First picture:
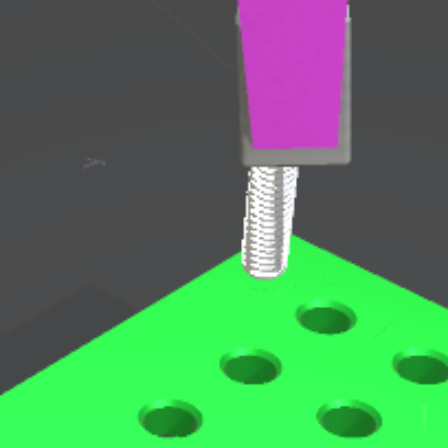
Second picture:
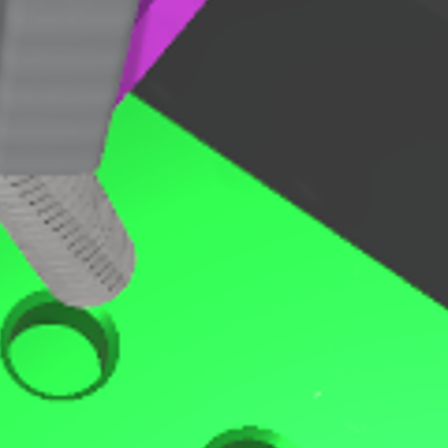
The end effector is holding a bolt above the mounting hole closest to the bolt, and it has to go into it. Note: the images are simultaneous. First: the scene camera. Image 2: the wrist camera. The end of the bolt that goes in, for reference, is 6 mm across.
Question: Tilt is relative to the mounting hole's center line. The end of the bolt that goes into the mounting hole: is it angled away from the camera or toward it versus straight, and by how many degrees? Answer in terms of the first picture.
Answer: Away from the camera, 20°
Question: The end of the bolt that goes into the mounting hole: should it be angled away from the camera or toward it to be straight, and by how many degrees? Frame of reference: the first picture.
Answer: Toward the camera, 20°
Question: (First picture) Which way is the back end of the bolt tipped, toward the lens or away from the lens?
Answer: Toward the lens
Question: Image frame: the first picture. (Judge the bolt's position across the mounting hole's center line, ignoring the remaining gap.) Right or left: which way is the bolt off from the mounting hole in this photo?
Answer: It's off to the right.
